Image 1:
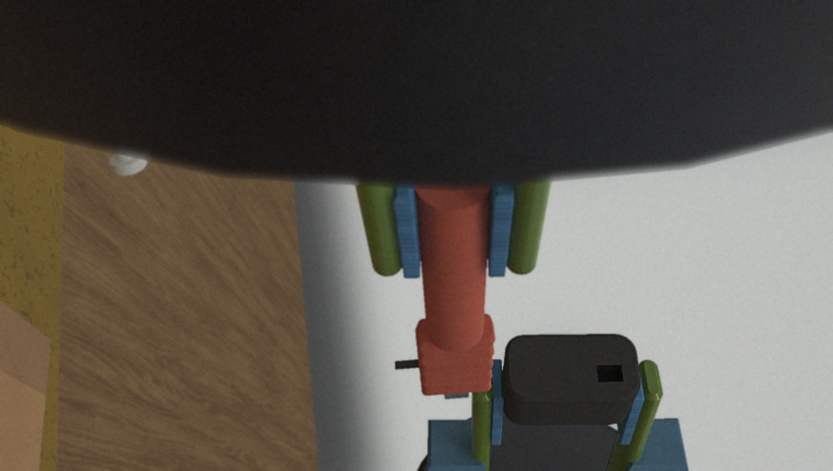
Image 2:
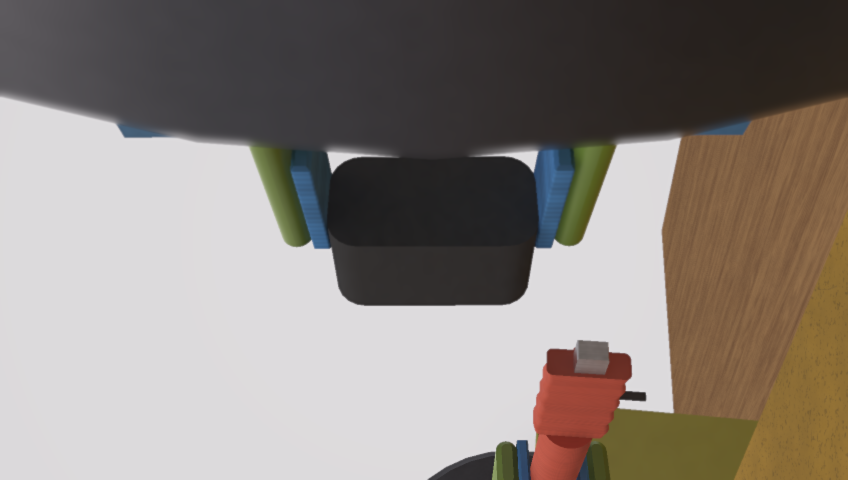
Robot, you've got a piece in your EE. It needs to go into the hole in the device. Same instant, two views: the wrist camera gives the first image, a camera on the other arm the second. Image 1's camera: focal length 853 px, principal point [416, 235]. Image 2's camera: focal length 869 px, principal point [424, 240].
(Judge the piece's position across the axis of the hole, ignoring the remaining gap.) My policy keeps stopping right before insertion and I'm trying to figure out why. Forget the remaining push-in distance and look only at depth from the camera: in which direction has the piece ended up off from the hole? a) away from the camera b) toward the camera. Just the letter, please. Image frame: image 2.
b
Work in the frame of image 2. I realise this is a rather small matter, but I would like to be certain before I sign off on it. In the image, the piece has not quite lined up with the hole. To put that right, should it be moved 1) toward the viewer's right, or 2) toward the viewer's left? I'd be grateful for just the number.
2
